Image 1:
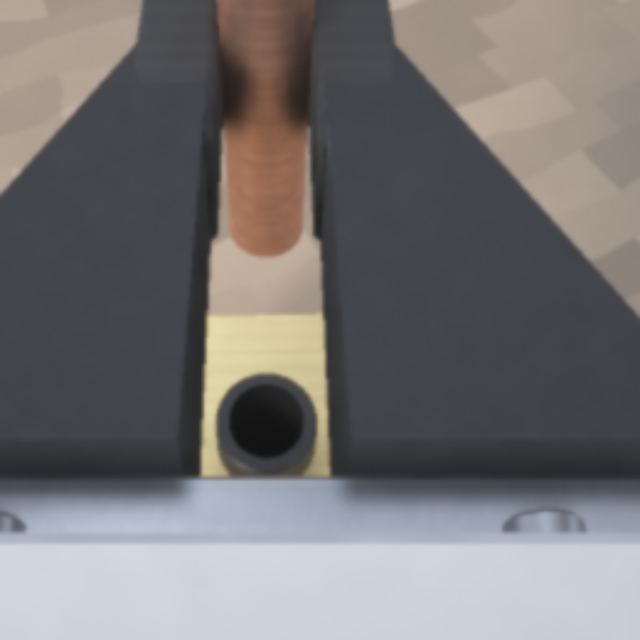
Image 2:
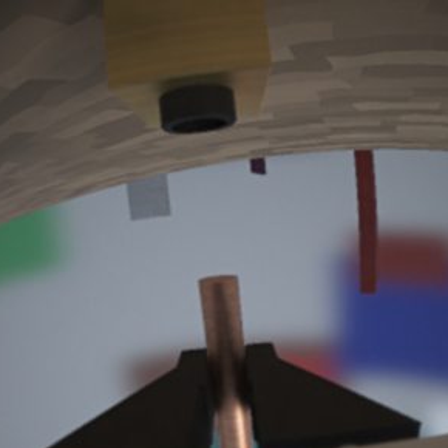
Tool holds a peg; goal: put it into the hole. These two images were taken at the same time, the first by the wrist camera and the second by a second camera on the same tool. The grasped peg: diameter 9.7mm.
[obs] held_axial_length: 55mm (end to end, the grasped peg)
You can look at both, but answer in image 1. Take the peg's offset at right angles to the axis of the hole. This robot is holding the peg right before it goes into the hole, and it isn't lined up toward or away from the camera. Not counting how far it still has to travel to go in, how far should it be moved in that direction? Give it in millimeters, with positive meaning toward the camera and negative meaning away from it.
+10.7 mm
